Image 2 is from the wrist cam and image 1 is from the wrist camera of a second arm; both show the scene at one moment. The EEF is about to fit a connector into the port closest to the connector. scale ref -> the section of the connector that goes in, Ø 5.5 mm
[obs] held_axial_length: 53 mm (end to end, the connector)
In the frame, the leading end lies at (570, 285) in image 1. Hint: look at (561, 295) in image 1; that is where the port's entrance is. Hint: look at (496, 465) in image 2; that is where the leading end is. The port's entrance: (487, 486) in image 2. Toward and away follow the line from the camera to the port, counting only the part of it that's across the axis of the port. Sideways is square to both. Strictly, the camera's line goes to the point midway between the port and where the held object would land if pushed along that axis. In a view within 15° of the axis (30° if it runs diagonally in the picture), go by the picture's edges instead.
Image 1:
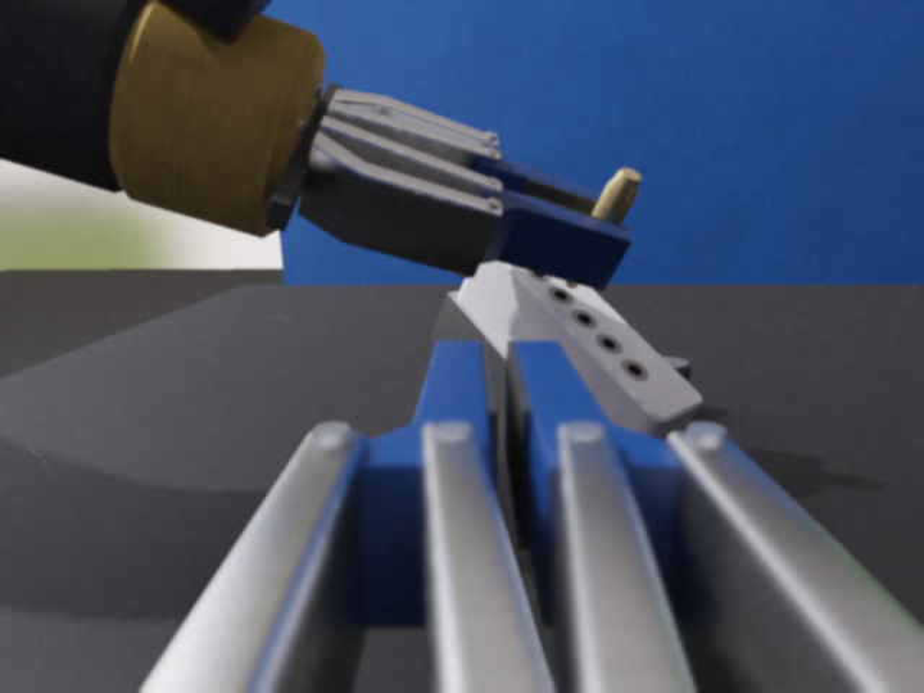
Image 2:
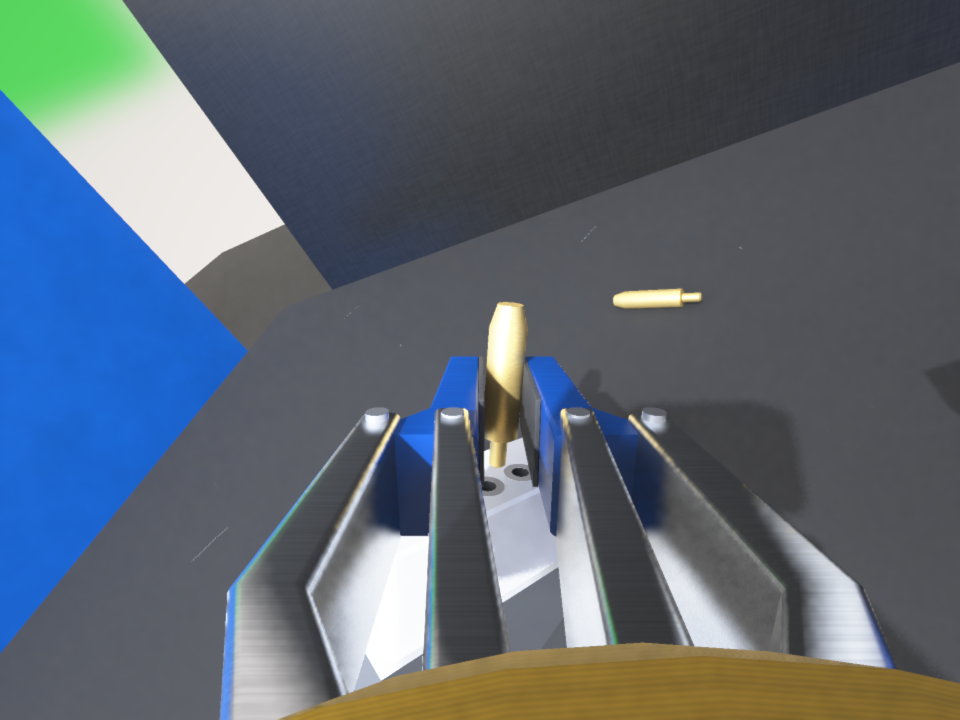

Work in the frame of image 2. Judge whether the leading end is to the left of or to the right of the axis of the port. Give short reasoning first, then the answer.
Leading end at (496, 465), port at (487, 486)
Gap along the axis ≈ 7.6 mm
Pushed straight in, it lands at (496, 485)
Its miss has a component of 9.0 px right
Scale that way ≈ 3.04 px/mm
Offset = 9.0 / 3.04 = 3.0 mm
Final answer: Right
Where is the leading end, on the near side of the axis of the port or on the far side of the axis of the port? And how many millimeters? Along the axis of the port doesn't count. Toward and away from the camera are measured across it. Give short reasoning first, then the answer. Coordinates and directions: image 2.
Image 2: leading end at (496, 465), port at (487, 486)
Image 1: leading end at (570, 285), port at (561, 295)
Let g be the gap along the axis, d the offset away from image 2's camera, and s the offset to the right in image 2
s ≈ 3.0 mm
In image 2 it looks 6.7 mm out along the axis: 0.85 g + 0.53 d - 0.01 s = 6.7
In image 1 it looks 1.5 mm across the axis (right is positive): 0.95 d + 0.31 s = 1.5
Solving: g = 7.5 mm, d = 0.6 mm
Final answer: 0.6 mm to the far side
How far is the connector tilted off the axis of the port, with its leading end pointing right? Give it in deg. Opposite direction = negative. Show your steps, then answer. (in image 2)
Leading end at (496, 465)
50 mm back along its center line: (509, 313)
If it were straight, that would be at (503, 312)
The difference has a component of 6.7 px right
At about 3.43 px/mm, that's 6.7 / 3.43 = 2.0 mm
Its rear end leans asin(2.0 / 50) = 2° that way, so its leading end points left
Final answer: -2
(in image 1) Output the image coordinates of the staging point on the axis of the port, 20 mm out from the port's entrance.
(581, 256)
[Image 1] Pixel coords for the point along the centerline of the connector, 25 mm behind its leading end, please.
(597, 236)
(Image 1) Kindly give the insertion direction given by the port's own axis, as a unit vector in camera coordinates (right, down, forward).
[-0.32, 0.71, 0.62]
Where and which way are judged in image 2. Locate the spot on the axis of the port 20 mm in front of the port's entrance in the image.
(489, 430)
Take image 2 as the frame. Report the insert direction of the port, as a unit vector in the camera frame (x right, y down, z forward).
[-0.03, 0.96, 0.28]
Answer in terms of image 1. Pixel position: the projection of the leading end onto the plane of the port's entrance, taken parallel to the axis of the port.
(562, 300)
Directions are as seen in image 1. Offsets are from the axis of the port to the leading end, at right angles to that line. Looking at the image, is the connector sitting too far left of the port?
No
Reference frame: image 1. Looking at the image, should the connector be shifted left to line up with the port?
Yes
